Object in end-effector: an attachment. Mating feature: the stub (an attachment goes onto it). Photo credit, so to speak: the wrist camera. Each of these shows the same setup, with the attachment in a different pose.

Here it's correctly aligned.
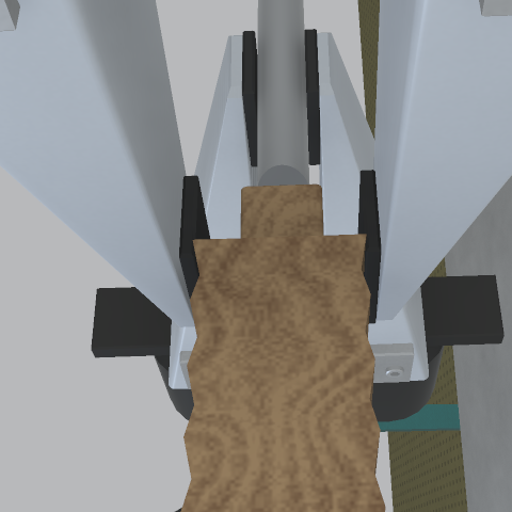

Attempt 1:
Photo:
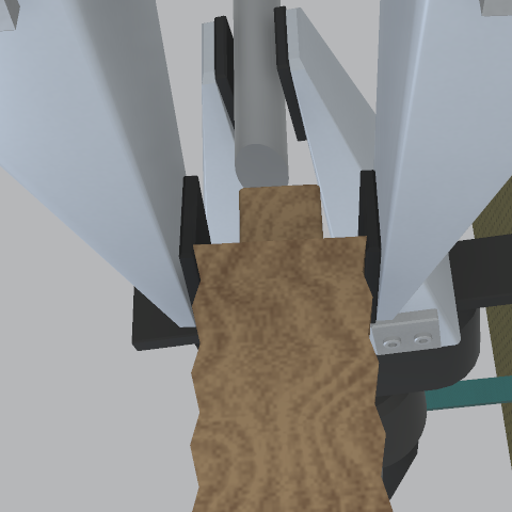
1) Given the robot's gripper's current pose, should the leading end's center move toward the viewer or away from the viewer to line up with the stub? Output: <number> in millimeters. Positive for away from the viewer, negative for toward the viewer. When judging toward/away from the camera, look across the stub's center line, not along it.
0.6
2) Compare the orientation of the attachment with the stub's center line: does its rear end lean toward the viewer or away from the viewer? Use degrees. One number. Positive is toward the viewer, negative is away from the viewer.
-1
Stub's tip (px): (262, 172)
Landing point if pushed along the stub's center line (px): (279, 170)
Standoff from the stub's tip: 11.3 mm

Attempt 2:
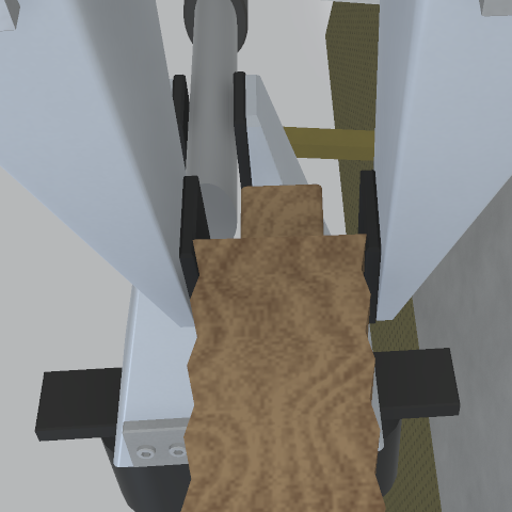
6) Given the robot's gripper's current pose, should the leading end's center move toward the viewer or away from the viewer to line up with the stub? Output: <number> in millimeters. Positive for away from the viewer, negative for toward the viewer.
2.1
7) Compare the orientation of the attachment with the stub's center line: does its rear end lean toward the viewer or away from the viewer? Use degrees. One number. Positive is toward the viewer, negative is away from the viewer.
-11
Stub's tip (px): (210, 218)
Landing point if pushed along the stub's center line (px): (283, 209)
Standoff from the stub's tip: 3.0 mm

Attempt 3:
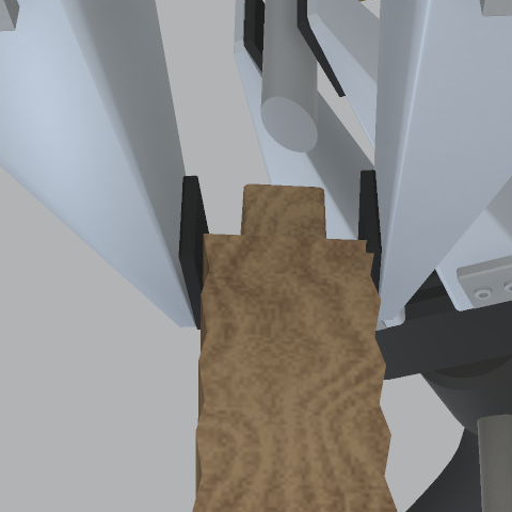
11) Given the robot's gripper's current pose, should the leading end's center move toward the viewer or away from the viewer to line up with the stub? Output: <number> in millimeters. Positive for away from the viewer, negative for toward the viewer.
2.8
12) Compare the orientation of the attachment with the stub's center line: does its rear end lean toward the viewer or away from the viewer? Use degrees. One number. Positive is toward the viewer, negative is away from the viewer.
-1
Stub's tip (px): (289, 125)
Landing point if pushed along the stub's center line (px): (282, 115)
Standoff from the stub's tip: 25.5 mm

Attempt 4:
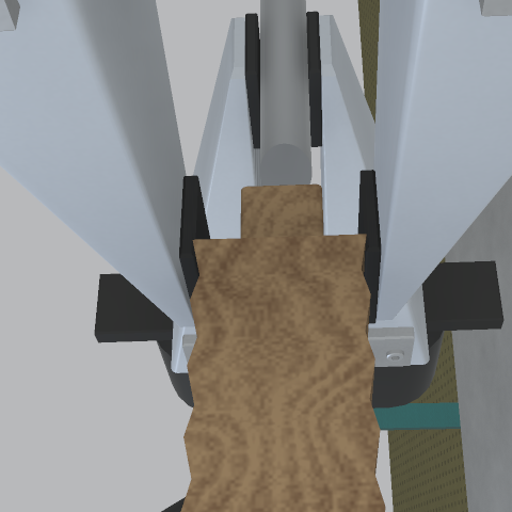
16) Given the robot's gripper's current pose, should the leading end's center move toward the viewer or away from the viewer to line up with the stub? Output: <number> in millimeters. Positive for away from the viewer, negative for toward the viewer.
-0.2
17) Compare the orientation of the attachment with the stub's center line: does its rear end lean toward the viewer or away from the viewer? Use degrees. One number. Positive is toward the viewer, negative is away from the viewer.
0
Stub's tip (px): (286, 173)
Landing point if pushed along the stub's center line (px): (283, 174)
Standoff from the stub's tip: 10.6 mm

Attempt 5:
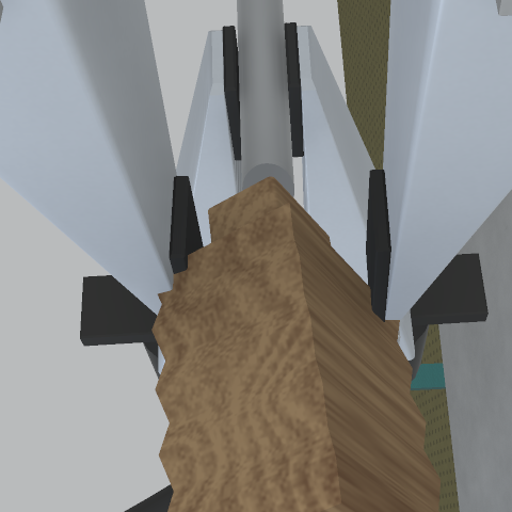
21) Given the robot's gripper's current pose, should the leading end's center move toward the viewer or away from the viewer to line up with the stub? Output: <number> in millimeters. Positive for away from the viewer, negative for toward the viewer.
0.2
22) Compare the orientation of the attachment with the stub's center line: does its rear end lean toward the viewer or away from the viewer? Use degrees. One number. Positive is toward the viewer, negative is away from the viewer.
8
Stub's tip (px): (268, 191)
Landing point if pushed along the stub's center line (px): (268, 190)
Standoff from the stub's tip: 7.2 mm

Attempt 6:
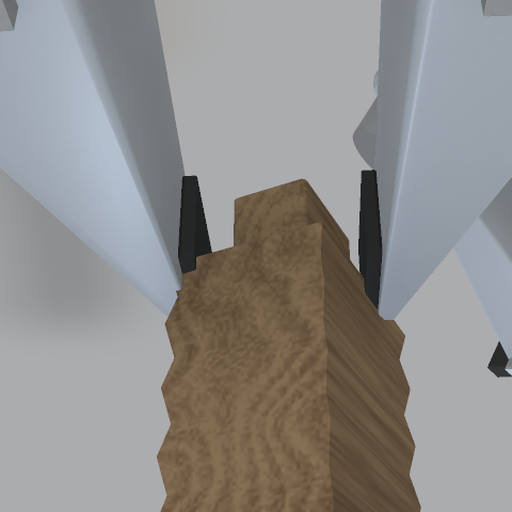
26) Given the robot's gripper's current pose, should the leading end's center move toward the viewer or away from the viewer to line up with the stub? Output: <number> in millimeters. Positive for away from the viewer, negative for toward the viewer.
3.4
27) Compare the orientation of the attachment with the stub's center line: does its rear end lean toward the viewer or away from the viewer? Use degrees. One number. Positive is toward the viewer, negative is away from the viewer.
13
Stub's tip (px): (384, 160)
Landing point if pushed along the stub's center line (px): (353, 127)
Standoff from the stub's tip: 23.5 mm

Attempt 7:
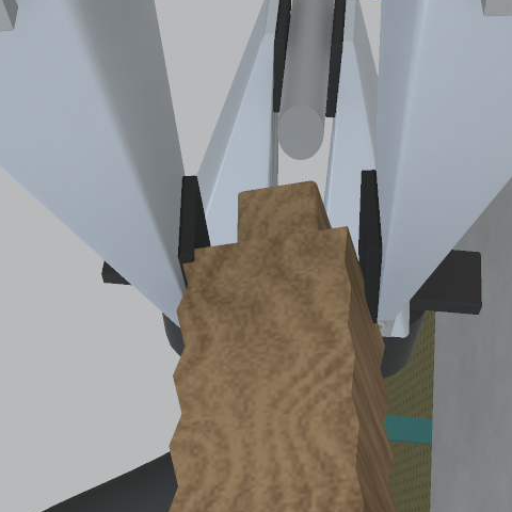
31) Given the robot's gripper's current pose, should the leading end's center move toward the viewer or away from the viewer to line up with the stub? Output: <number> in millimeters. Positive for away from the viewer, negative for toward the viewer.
10.4
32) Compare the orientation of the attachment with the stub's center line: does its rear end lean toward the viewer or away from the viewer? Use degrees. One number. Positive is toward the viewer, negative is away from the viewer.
0
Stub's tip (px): (300, 133)
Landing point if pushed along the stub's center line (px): (302, 96)
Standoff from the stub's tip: 30.0 mm
